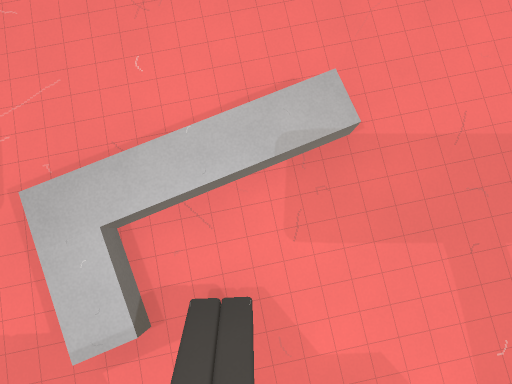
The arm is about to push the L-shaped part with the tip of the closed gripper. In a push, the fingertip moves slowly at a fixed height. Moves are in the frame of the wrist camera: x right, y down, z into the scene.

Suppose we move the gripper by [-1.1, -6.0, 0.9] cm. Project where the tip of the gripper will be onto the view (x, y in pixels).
[189, 105]

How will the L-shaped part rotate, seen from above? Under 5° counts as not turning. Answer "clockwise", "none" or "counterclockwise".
counterclockwise
